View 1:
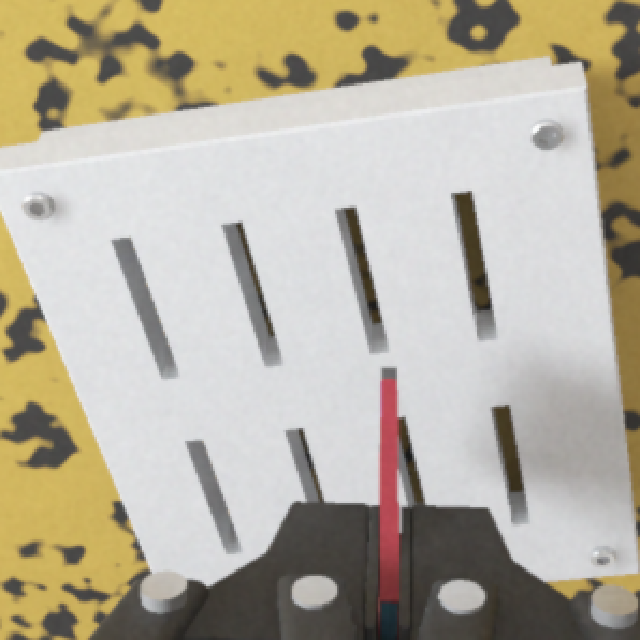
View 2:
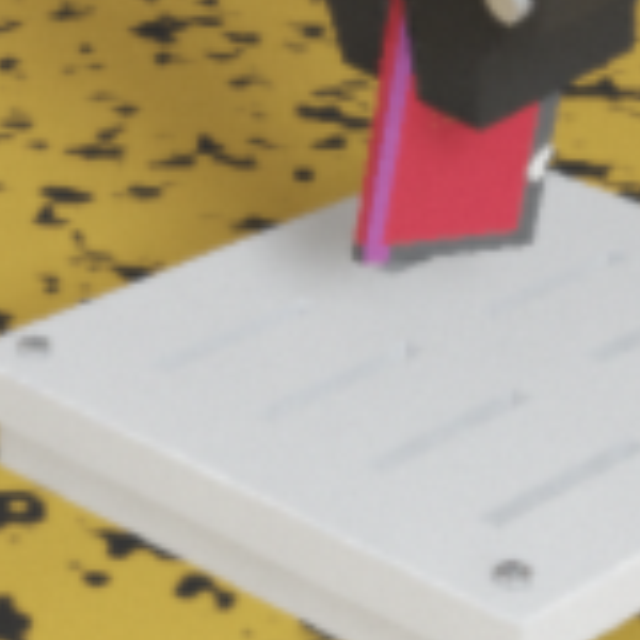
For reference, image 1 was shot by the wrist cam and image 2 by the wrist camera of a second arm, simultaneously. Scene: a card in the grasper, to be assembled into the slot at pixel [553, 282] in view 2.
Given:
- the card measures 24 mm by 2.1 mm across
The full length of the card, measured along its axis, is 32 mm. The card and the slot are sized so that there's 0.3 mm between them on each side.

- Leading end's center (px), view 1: [387, 425]
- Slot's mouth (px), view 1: [410, 478]
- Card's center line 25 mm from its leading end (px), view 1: [388, 601]
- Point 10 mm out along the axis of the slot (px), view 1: [410, 532]
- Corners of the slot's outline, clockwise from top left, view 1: [386, 418], [405, 416], [433, 533], [415, 535]
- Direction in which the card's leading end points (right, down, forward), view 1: [0.01, -0.62, 0.79]
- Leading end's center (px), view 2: [443, 252]
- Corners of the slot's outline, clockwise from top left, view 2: [475, 309], [609, 249], [628, 256], [495, 318]
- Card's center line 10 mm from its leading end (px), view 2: [459, 163]
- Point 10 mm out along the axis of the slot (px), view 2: [562, 200]
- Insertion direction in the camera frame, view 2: [-0.04, 0.86, 0.51]
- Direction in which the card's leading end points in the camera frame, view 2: [-0.13, 0.90, 0.42]
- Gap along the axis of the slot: 9.6 mm
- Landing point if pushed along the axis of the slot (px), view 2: [436, 333]
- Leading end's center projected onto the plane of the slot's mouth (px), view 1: [389, 375]
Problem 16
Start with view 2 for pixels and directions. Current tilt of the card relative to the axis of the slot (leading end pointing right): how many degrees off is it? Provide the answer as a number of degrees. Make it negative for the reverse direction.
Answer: -4
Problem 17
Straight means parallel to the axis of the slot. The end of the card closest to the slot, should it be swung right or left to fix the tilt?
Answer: It should be swung right.
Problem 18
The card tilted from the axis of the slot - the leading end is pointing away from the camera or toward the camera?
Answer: Toward
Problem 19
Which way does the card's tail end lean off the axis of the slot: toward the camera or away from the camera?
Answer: Away
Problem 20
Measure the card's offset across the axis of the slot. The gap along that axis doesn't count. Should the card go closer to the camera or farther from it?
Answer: Farther
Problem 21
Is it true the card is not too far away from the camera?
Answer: Yes
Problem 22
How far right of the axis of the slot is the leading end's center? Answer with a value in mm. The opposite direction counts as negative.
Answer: -12.4
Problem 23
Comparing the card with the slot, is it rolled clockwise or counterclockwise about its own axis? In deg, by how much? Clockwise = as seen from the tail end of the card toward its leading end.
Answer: Clockwise, 11°
